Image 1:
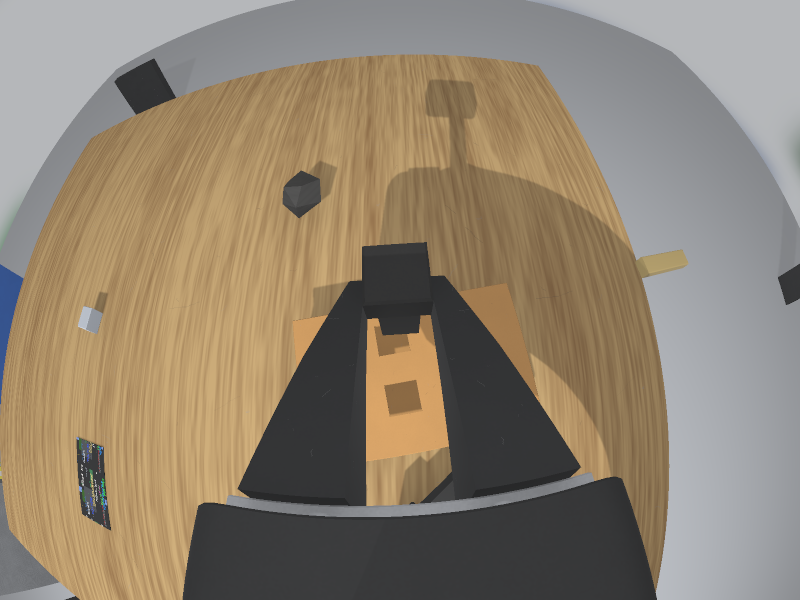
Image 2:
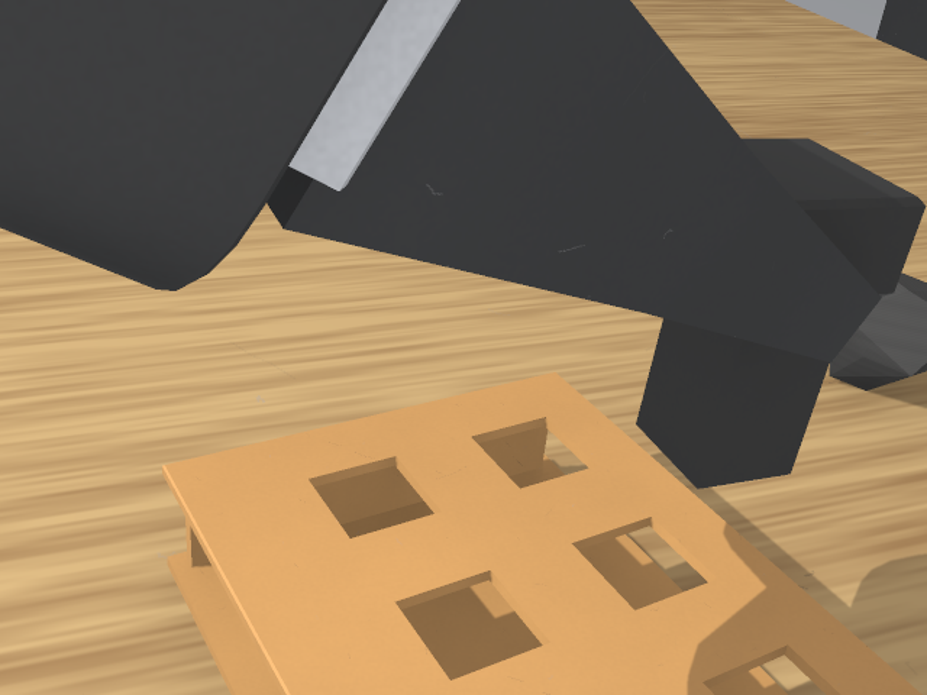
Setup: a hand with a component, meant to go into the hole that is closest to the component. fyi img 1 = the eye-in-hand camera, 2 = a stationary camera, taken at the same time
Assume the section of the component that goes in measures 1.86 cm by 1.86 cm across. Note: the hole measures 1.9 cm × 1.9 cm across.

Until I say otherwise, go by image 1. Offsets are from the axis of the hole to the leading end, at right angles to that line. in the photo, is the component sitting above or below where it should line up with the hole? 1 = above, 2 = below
1
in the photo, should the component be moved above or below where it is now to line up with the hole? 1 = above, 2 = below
2
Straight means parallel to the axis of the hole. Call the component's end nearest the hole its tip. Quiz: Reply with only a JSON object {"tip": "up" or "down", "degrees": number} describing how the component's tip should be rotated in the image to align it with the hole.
{"tip": "up", "degrees": 3.1}
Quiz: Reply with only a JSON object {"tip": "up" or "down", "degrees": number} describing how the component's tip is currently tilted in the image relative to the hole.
{"tip": "down", "degrees": 3.1}
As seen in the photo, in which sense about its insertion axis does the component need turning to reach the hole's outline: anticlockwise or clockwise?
anticlockwise
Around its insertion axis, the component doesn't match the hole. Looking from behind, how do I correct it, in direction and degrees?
Counter-clockwise by 7.0°
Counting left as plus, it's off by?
-5 mm
